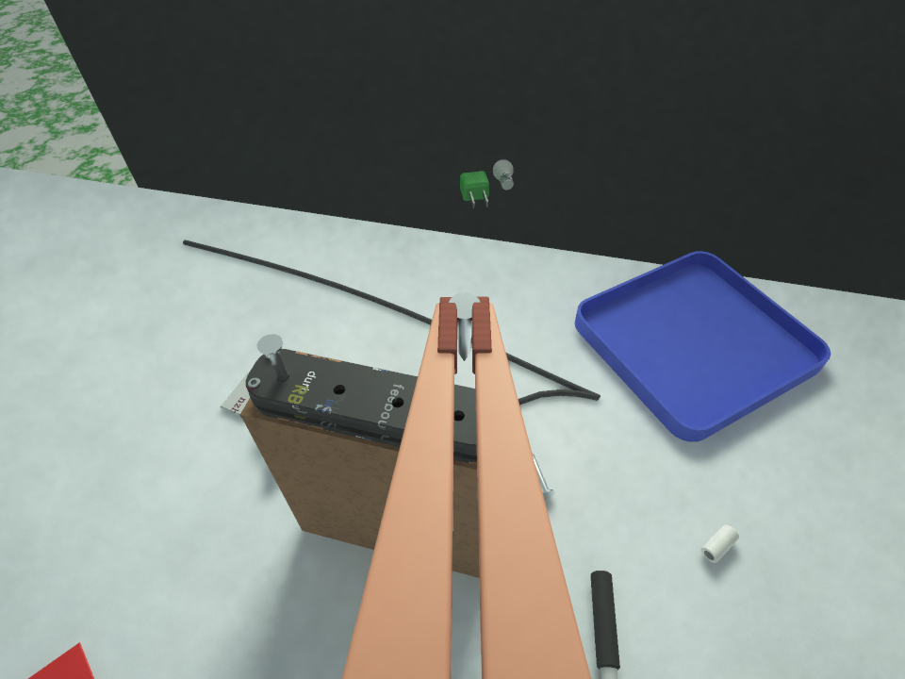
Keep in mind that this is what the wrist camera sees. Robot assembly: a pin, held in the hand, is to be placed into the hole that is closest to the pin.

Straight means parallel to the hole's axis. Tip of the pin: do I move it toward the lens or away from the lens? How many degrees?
Toward the lens, 8°

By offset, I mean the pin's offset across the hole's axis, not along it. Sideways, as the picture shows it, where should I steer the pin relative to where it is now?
Further left

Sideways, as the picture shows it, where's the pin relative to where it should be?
Too far right

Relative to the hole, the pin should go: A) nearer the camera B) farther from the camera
A

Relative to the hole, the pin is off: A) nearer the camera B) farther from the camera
B

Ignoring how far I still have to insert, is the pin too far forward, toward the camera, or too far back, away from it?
It's too far back.
